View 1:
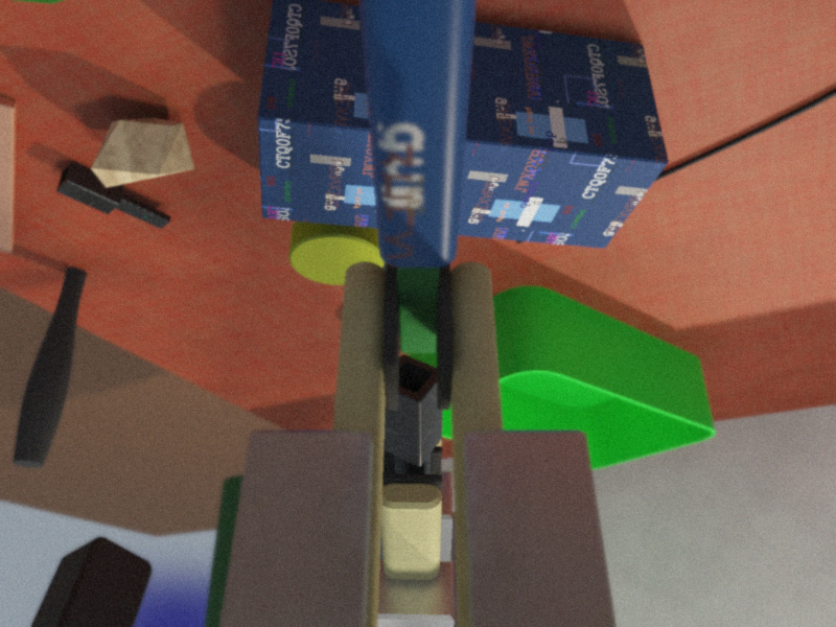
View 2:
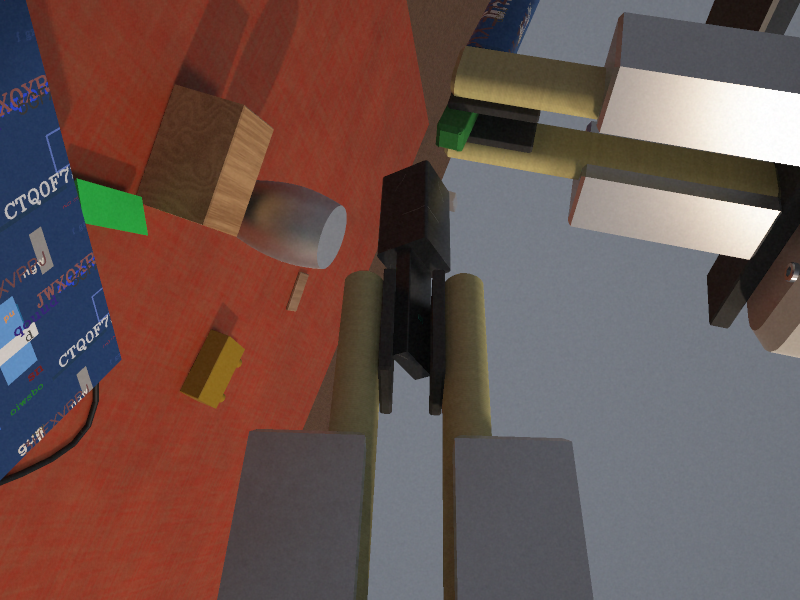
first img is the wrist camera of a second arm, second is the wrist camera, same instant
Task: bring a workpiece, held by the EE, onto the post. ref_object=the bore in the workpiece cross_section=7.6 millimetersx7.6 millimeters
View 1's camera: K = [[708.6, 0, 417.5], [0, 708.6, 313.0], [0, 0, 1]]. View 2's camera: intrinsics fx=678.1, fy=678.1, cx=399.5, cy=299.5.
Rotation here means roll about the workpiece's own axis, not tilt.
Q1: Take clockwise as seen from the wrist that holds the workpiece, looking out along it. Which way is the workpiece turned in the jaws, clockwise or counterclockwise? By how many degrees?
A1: 29.1 deg counterclockwise
